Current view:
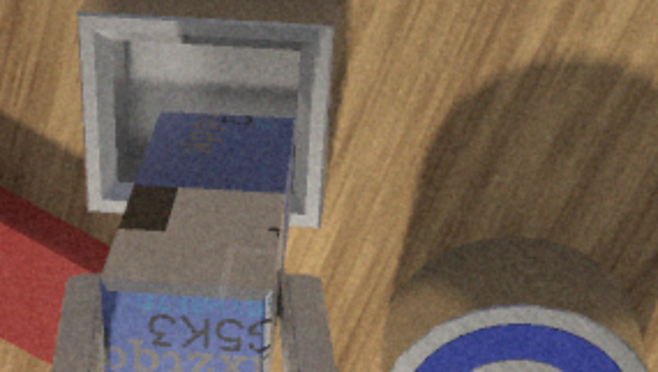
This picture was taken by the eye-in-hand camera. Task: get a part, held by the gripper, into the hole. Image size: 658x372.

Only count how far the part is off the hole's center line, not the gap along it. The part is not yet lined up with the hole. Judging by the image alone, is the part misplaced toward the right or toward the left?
Toward the right

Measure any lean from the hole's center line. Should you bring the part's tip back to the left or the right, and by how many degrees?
The right, 2°

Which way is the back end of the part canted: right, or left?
It's canted right.

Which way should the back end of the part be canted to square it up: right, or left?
It should be canted left.
